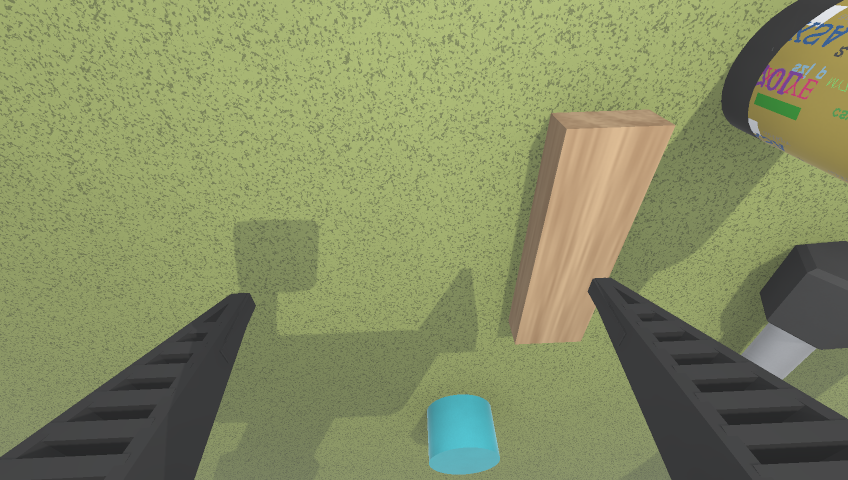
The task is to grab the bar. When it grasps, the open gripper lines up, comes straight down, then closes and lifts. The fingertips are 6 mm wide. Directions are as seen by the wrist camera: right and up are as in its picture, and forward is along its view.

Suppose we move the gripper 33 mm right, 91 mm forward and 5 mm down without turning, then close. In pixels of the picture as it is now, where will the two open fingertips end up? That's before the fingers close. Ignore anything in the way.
(391, 279) and (570, 272)

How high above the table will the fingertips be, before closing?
9 mm

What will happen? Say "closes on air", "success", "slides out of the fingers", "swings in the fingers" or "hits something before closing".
hits something before closing
